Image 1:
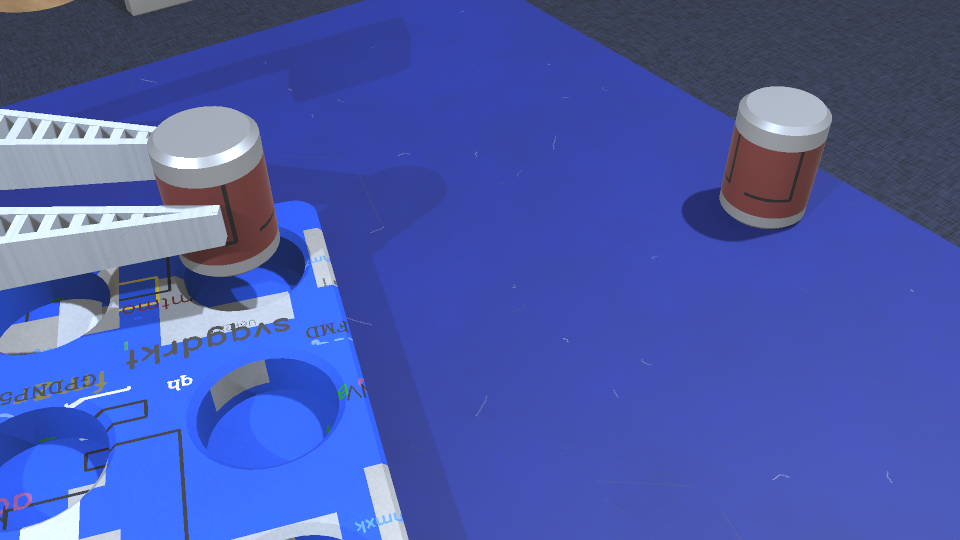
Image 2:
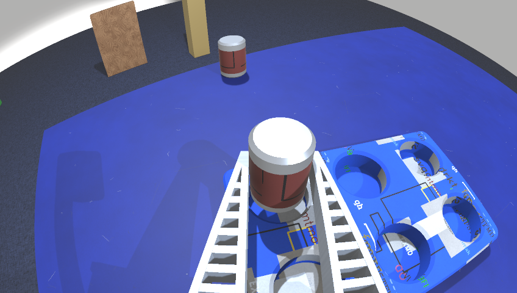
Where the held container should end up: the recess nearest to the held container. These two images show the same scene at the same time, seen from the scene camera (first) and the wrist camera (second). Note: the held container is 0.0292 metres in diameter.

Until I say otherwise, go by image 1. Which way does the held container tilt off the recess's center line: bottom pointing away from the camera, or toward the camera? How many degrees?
0°
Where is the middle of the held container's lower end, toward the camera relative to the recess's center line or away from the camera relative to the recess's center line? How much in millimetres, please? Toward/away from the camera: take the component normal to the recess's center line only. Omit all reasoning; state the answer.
Away, 2 mm
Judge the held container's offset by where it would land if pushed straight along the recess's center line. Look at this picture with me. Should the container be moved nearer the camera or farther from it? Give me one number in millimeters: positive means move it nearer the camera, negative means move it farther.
+2 mm
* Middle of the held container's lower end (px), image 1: (230, 248)
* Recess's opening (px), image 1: (243, 265)
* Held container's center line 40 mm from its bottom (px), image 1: (202, 133)
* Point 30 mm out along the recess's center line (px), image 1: (224, 183)
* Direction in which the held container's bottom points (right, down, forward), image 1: [0.00, 0.75, 0.66]
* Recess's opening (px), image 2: (278, 192)
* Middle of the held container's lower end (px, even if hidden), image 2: (277, 191)
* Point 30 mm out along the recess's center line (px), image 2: (281, 157)
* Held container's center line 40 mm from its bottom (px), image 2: (282, 137)
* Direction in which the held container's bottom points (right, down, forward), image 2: [0.00, 0.71, 0.71]
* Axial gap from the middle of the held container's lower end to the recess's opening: 6 mm
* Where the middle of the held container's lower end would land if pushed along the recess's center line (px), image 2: (276, 197)
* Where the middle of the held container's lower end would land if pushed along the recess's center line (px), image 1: (234, 263)
